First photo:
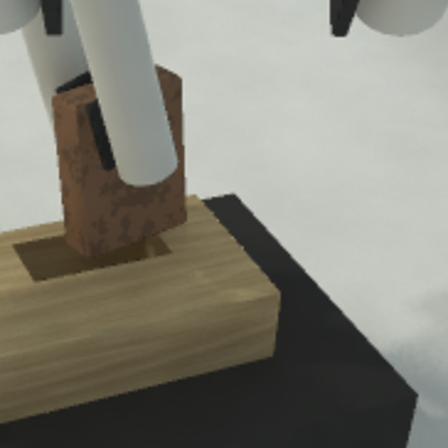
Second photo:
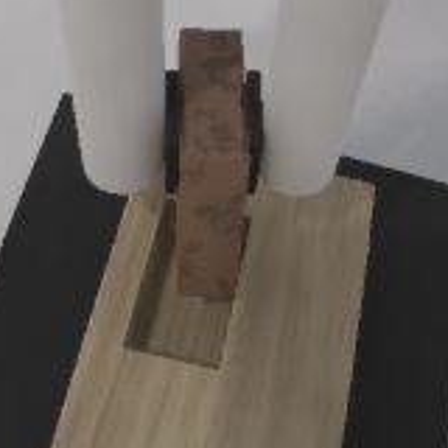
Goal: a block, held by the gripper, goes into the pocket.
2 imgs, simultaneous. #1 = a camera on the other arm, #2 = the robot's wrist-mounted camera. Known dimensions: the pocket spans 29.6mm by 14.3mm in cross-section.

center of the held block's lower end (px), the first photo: [127, 235]
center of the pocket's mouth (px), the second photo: [190, 278]

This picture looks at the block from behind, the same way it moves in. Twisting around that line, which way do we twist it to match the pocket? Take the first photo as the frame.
Clockwise.

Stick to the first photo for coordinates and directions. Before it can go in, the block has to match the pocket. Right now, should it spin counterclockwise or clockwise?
clockwise
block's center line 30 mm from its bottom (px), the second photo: [212, 99]
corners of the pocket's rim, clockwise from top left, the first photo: [11, 244], [145, 218], [172, 253], [34, 282]
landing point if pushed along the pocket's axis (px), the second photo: [203, 242]
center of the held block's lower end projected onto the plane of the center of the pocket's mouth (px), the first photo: [127, 243]

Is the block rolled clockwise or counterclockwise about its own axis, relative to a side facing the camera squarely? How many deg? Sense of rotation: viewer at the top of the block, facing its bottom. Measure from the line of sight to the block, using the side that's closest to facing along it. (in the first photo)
counterclockwise, 32°
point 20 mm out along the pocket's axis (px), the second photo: [208, 193]
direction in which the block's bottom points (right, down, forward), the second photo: [0.00, 0.41, 0.91]
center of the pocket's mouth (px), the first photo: [92, 249]

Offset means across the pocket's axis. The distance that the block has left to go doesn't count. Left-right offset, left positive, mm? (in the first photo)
-7.1 mm

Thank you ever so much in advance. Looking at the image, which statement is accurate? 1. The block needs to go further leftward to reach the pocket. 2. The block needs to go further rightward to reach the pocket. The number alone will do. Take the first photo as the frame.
1
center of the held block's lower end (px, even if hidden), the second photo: [204, 234]
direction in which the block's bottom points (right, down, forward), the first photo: [0.06, 0.82, 0.57]
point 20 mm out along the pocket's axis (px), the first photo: [92, 162]
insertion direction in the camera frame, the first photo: [-0.03, 0.79, 0.62]

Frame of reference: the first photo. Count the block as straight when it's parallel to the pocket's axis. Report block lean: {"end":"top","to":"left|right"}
{"end":"top","to":"left"}

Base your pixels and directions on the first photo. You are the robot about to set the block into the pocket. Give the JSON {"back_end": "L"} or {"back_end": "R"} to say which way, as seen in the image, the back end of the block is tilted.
{"back_end": "L"}

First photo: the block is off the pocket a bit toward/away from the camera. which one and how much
away, 2.3 mm

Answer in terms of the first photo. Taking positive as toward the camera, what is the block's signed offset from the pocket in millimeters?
-2.3 mm

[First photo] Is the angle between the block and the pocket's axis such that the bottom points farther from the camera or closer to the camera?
closer

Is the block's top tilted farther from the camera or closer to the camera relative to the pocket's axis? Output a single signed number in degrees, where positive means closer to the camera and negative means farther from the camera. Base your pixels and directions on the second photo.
3

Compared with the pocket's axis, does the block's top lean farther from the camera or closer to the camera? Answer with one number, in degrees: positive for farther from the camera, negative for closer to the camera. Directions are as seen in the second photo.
-3

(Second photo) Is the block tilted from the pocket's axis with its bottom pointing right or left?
right
